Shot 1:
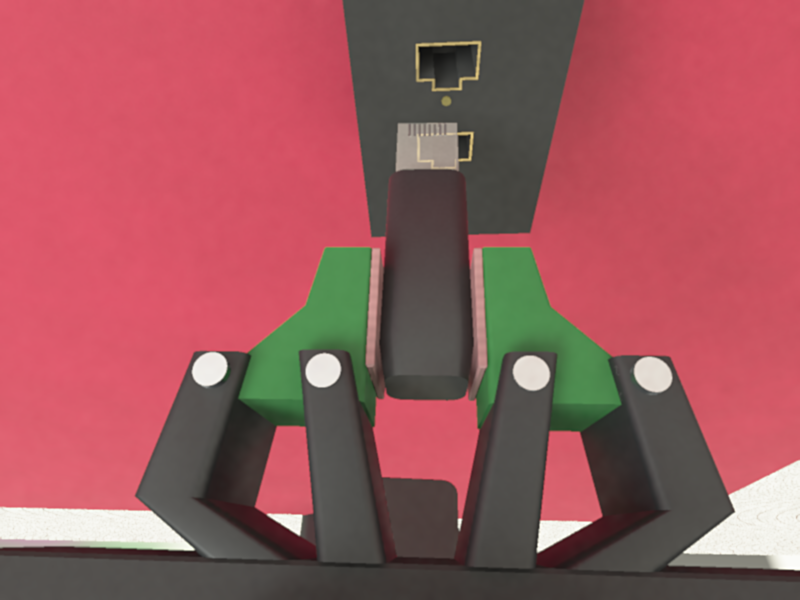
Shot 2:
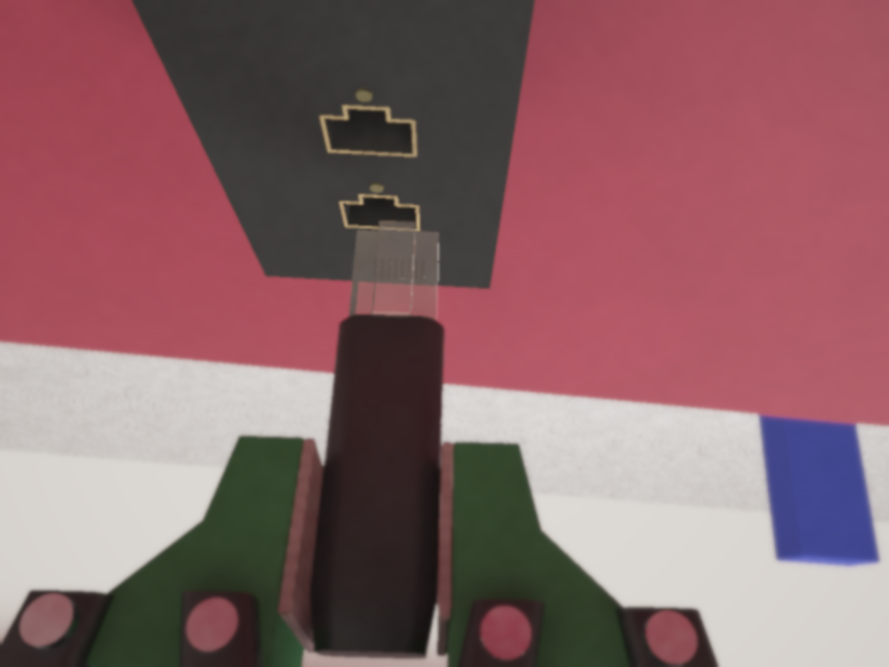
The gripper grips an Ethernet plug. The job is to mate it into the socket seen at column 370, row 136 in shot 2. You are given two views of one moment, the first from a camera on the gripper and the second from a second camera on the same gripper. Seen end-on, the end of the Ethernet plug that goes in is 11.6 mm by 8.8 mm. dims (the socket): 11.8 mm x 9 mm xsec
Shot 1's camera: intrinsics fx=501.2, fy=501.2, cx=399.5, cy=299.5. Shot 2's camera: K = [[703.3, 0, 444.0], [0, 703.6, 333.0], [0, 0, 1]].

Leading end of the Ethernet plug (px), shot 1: (427, 135)
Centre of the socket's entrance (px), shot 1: (444, 147)
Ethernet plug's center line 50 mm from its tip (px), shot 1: (426, 358)
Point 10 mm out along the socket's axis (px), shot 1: (446, 175)
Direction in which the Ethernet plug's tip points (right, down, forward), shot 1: [0.03, -0.85, 0.53]
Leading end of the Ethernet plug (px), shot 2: (399, 243)
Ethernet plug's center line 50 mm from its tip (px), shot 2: (374, 608)
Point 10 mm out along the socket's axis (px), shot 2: (362, 197)
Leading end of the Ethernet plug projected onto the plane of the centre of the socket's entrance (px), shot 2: (404, 183)
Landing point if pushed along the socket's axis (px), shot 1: (425, 106)
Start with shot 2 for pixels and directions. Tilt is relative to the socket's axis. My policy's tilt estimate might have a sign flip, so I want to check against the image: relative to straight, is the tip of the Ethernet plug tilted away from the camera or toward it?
The tip is tilted away from the camera.
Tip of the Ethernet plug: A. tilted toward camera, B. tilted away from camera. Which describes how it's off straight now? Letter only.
B
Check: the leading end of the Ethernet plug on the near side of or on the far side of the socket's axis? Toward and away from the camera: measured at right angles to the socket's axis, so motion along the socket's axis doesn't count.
Far side
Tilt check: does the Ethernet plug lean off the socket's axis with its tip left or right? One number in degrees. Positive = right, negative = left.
-1
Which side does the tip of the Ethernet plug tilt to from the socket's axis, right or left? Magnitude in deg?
Left, 1°
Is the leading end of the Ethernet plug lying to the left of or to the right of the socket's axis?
Right
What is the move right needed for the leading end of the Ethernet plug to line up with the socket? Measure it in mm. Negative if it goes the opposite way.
-5.7
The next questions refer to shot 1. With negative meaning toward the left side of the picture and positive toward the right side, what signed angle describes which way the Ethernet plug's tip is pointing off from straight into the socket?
+2°
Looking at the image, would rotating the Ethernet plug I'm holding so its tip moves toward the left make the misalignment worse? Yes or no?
No
